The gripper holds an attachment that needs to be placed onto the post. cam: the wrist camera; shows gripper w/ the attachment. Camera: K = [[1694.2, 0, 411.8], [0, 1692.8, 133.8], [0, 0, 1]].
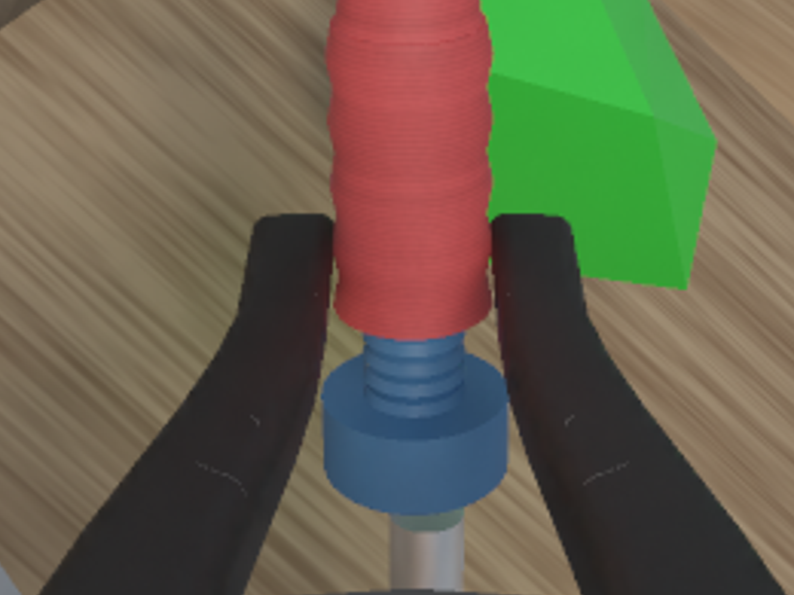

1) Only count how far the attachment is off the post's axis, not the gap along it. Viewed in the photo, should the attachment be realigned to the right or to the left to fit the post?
Right

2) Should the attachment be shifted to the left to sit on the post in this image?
No

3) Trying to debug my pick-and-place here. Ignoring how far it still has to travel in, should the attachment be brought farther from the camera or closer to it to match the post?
Farther
